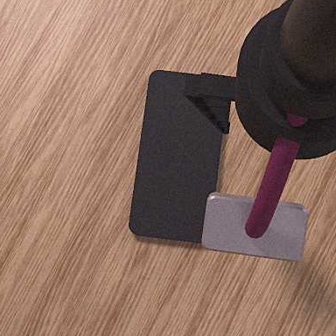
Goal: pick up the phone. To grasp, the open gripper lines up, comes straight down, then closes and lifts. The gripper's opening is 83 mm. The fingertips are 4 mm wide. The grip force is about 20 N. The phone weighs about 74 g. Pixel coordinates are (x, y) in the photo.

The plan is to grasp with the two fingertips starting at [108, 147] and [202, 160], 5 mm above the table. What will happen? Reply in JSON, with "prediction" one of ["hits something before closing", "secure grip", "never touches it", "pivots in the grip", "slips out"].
{"prediction": "hits something before closing"}
